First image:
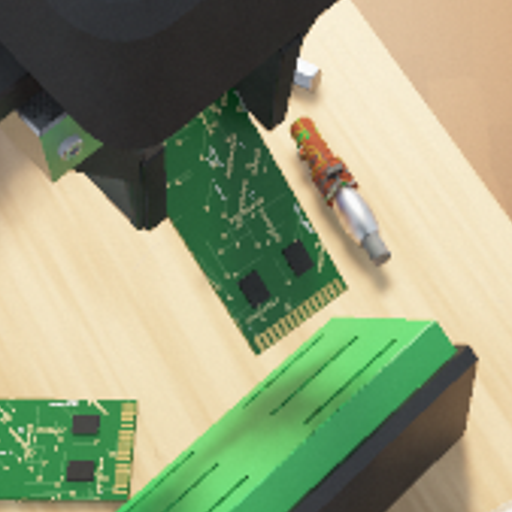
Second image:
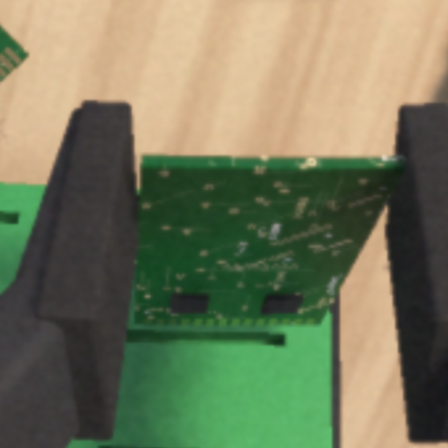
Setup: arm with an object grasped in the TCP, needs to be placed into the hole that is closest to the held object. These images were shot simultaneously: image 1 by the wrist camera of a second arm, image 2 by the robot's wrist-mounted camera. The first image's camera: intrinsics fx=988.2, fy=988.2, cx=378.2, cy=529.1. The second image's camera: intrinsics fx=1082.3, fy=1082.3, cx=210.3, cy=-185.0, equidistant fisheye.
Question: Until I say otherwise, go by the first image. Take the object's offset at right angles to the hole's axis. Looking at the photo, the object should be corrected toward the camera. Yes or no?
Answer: Yes
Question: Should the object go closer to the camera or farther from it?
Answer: Closer
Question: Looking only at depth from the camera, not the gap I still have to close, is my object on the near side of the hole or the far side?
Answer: It's on the far side.
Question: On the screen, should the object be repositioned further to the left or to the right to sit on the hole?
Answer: It should be repositioned further to the left.
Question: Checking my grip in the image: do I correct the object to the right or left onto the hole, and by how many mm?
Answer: Left, 5.7 mm
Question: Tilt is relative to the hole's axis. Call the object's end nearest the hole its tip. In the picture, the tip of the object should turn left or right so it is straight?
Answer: right
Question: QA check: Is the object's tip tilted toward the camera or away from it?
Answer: The tip is tilted 2° toward the camera.
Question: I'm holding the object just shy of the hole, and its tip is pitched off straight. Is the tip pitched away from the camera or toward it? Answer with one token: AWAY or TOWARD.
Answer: TOWARD
